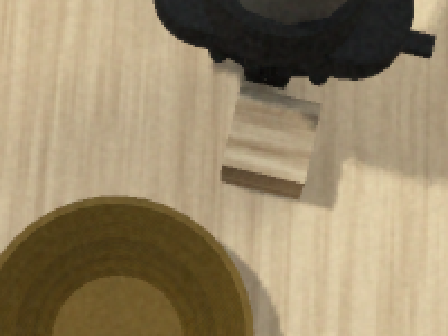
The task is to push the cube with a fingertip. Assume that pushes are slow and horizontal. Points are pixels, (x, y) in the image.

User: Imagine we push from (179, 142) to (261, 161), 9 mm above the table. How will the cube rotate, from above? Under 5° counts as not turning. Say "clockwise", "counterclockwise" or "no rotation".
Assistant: counterclockwise
